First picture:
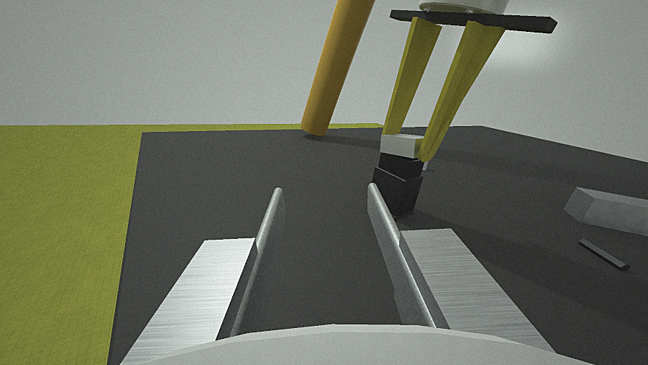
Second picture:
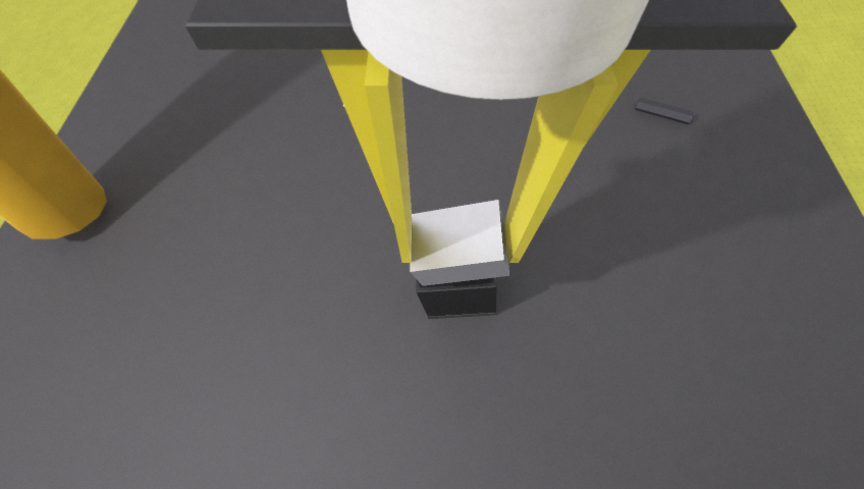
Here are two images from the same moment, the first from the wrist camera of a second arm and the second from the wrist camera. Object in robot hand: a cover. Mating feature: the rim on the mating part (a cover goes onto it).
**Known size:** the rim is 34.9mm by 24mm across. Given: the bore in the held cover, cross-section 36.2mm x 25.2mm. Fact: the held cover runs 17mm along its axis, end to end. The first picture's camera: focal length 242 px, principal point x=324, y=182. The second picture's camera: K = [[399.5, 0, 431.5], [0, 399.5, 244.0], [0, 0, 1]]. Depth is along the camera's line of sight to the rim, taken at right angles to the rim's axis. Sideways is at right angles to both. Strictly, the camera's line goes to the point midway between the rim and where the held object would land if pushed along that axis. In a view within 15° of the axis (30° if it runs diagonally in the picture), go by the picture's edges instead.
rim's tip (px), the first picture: x=402, y=155
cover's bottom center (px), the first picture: x=405, y=153
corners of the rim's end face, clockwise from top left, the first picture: x=381, y=150, x=396, y=148, x=425, y=159, x=409, y=162
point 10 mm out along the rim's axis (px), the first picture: x=405, y=145
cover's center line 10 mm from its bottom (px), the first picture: x=406, y=143
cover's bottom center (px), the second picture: x=463, y=252
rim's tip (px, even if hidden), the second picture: x=451, y=247
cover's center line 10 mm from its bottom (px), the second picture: x=458, y=242
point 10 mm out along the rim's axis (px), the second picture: x=449, y=237
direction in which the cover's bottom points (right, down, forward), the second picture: [0.30, 0.44, 0.85]
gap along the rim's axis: 3.4 mm
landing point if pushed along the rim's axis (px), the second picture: x=464, y=255
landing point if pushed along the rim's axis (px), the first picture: x=404, y=157
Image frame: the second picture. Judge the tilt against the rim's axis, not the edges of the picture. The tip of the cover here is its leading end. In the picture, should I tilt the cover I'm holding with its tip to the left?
Yes
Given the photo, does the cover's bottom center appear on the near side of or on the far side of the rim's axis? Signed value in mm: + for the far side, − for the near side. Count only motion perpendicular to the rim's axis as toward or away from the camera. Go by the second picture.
-5.4
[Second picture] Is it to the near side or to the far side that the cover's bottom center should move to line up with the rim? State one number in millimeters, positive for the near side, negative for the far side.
-5.4
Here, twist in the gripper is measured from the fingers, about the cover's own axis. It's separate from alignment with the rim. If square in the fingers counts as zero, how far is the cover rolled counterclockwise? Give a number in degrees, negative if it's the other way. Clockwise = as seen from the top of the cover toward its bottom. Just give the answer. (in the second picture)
0
